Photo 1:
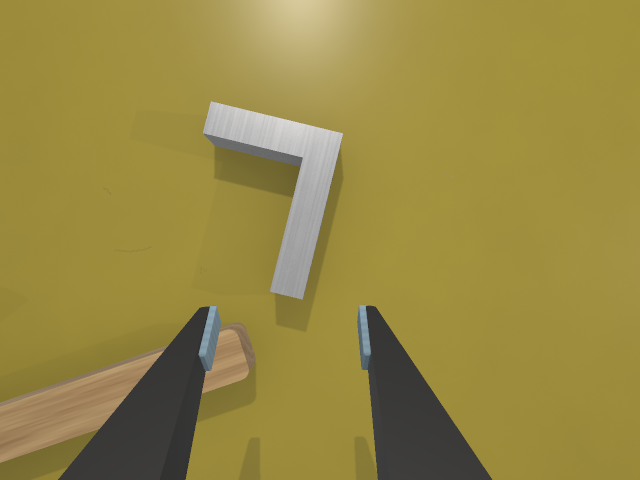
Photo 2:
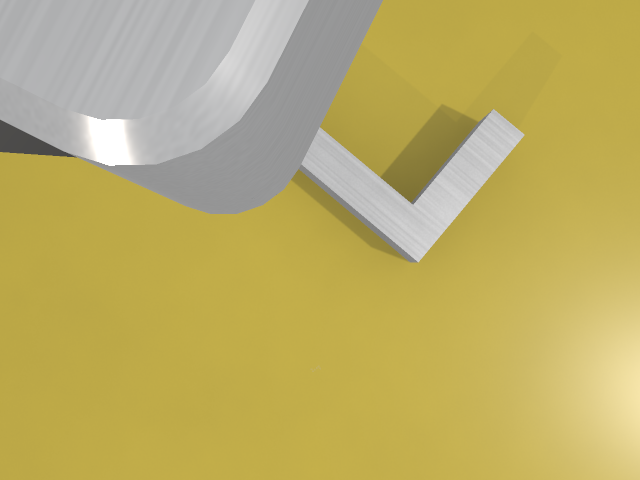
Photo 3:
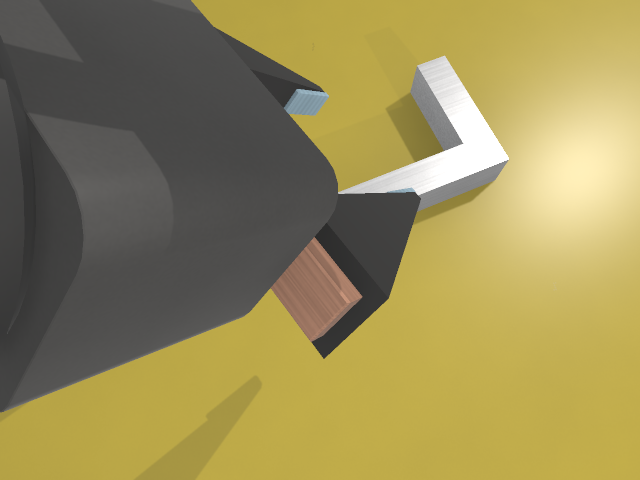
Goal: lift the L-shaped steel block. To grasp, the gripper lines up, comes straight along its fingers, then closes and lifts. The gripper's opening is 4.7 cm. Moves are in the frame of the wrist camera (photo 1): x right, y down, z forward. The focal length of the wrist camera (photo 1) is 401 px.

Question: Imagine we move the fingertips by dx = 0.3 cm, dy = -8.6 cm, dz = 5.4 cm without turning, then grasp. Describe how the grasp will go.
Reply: The fingers miss it, and close on air.

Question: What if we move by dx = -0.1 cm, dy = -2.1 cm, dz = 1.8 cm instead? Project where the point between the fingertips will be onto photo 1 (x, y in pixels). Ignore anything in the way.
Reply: (290, 251)

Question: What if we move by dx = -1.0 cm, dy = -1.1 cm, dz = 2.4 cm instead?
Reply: (267, 274)

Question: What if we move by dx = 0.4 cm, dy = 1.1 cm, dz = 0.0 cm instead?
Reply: (300, 346)

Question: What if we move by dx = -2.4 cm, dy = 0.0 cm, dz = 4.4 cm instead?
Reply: (242, 295)
